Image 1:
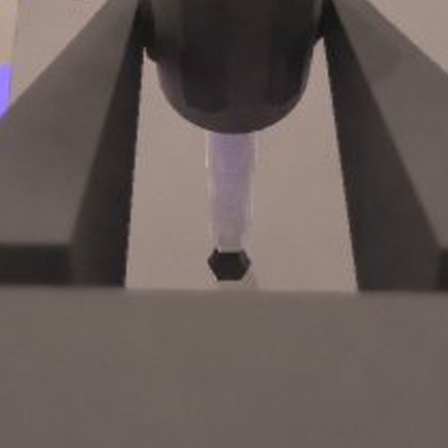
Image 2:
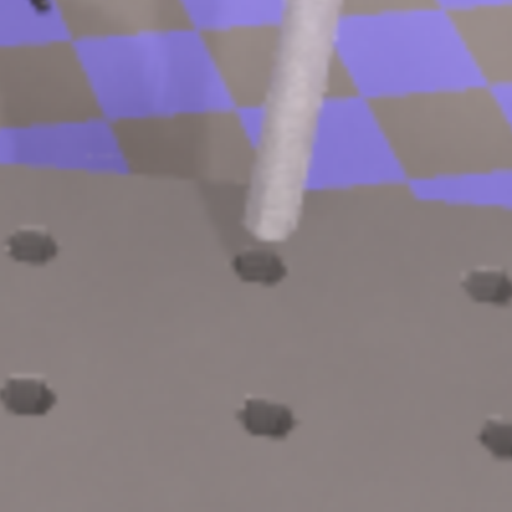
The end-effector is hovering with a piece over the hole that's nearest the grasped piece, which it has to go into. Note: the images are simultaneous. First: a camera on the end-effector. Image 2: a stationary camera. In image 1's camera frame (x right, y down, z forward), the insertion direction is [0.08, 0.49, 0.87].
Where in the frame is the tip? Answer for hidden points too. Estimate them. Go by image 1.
(229, 235)

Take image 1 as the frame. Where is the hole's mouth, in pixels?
(229, 263)

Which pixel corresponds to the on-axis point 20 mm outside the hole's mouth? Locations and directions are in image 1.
(229, 229)

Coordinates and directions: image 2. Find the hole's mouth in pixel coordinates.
(259, 265)

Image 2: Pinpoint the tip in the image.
(269, 227)

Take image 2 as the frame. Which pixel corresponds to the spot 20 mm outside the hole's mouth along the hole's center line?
(280, 156)

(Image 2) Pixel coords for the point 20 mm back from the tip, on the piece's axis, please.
(290, 115)

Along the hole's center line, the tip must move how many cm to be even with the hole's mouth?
0.91 cm

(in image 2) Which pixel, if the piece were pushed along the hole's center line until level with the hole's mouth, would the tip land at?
(259, 276)

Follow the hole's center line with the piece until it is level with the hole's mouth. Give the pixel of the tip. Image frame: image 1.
(228, 250)

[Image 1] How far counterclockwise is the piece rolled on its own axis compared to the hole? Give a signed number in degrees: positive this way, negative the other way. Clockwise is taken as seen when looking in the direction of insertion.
0

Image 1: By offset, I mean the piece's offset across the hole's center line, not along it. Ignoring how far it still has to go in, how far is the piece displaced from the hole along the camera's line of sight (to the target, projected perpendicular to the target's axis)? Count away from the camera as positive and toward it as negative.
+2.5 mm

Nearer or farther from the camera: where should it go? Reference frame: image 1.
nearer

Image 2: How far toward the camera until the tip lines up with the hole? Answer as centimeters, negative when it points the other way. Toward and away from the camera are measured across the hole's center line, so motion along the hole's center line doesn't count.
-0.24

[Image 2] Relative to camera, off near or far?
Near
